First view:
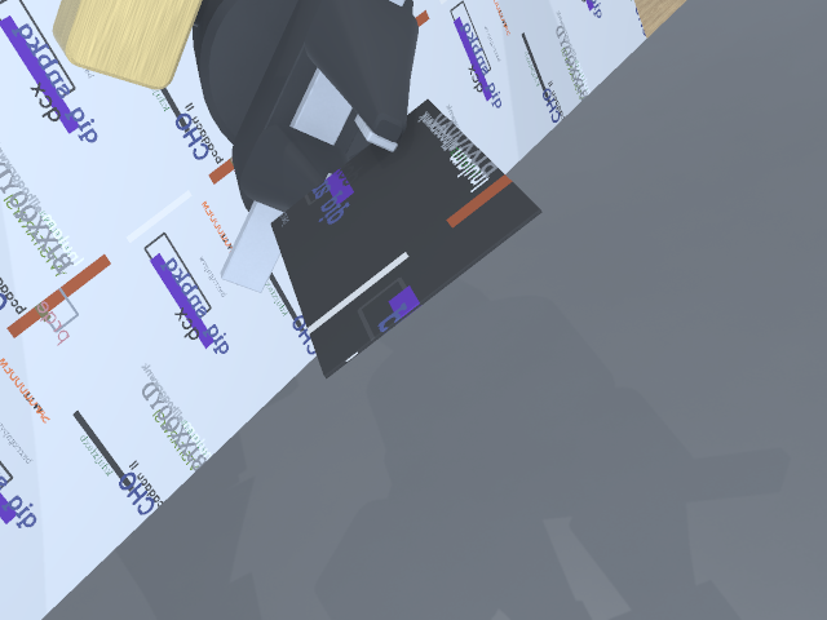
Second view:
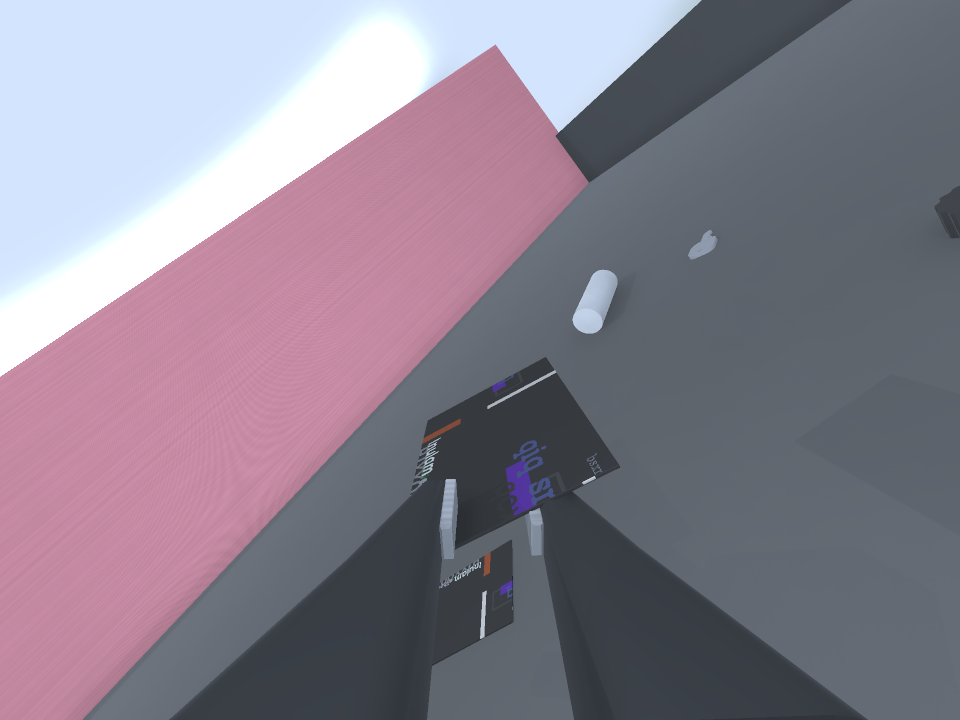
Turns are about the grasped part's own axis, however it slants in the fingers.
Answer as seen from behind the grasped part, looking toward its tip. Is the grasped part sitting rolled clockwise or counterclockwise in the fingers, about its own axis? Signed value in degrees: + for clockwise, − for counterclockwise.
-27
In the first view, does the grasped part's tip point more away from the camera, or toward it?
Toward
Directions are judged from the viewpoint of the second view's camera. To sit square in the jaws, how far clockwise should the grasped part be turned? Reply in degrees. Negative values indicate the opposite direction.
27
